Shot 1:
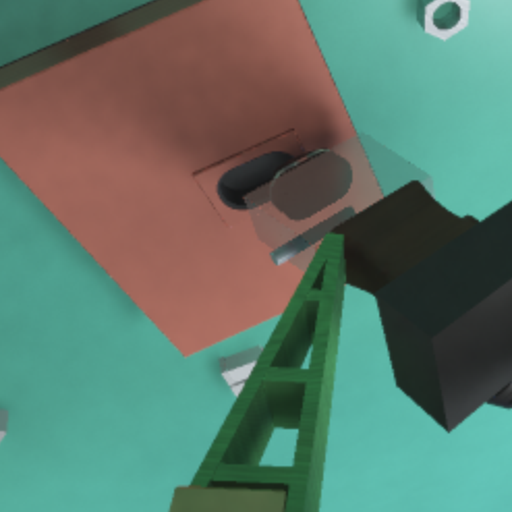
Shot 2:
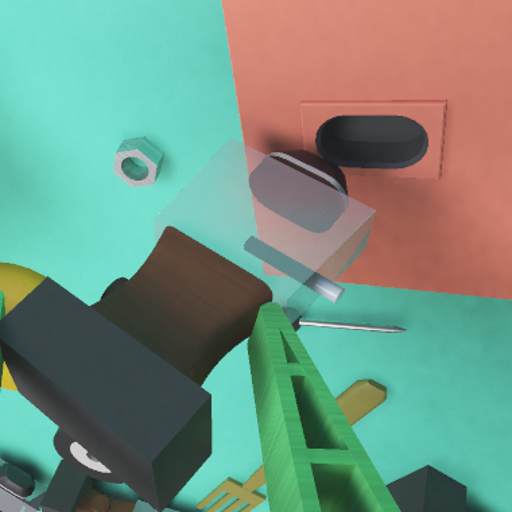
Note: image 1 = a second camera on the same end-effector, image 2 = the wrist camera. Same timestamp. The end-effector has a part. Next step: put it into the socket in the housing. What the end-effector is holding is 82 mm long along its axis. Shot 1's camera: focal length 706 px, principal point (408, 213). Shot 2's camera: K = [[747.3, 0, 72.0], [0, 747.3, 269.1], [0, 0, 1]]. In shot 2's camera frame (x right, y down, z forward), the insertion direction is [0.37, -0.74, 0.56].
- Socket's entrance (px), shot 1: (259, 181)
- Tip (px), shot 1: (294, 172)
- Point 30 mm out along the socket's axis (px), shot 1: (278, 251)
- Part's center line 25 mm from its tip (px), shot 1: (348, 209)
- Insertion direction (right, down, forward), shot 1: [-0.30, -0.61, 0.73]
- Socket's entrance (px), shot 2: (370, 142)
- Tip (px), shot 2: (317, 170)
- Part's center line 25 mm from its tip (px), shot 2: (253, 237)
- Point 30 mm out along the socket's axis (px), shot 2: (348, 235)
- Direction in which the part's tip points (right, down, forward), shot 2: [0.69, -0.64, 0.34]
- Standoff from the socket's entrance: 6.8 mm
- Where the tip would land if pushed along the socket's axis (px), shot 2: (323, 151)
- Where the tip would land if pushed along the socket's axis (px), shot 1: (290, 158)
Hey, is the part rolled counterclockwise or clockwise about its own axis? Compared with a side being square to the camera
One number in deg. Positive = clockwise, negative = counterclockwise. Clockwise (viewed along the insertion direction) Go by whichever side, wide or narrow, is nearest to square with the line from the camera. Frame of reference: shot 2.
-23
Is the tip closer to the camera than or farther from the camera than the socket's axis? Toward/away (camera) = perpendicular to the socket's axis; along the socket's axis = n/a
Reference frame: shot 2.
Farther
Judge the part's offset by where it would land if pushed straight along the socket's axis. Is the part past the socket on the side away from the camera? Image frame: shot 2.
Yes
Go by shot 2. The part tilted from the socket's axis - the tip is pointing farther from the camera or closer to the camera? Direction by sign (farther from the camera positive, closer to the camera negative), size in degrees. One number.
-5
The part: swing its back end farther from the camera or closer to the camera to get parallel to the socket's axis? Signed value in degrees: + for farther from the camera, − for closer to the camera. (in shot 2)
-5
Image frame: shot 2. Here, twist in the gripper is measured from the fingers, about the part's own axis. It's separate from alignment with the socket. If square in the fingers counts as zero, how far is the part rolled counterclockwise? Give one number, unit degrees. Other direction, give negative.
13
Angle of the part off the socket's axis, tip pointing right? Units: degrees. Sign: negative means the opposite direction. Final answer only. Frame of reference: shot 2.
22
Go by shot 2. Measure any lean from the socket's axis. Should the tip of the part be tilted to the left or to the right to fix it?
The tip should be tilted to the left.
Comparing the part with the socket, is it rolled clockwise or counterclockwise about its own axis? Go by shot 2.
Clockwise
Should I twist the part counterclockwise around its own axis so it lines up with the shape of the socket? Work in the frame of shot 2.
Yes
